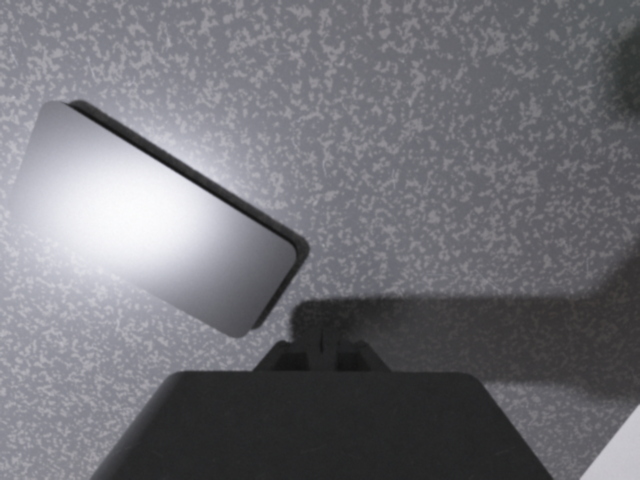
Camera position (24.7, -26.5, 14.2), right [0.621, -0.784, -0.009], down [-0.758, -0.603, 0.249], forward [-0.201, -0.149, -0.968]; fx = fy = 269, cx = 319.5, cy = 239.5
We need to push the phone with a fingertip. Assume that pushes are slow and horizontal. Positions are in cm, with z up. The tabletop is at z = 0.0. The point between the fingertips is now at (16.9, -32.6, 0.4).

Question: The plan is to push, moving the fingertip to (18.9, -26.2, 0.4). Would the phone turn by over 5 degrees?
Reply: Yes.

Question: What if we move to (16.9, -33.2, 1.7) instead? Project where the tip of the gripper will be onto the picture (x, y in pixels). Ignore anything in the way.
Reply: (329, 364)

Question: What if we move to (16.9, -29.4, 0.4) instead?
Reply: (278, 313)
